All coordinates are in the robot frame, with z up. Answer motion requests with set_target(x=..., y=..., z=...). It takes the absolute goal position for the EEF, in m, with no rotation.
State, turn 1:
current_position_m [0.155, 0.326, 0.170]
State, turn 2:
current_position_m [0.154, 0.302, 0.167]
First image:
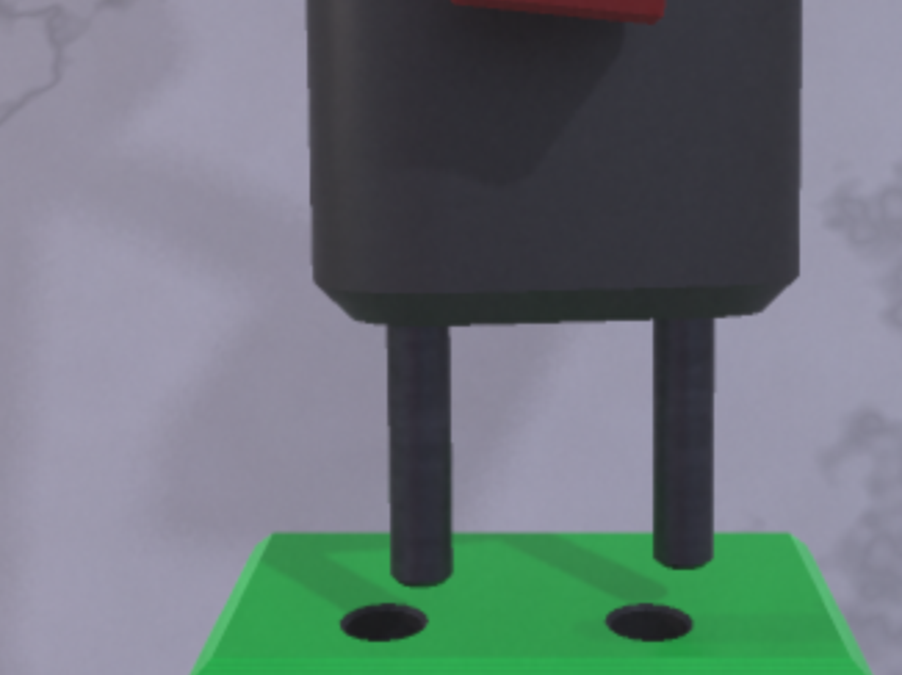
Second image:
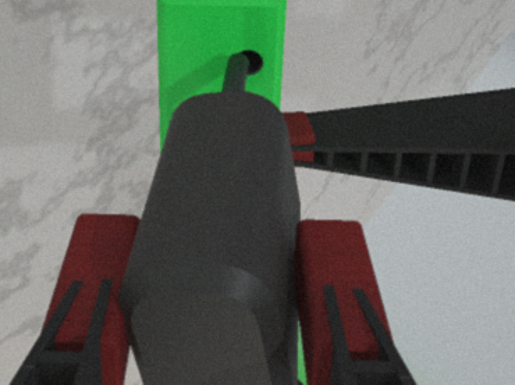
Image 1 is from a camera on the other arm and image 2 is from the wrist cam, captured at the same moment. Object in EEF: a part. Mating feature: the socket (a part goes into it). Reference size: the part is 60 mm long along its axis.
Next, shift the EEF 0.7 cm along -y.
set_target(x=0.154, y=0.295, z=0.167)

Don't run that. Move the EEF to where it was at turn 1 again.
set_target(x=0.155, y=0.326, z=0.170)
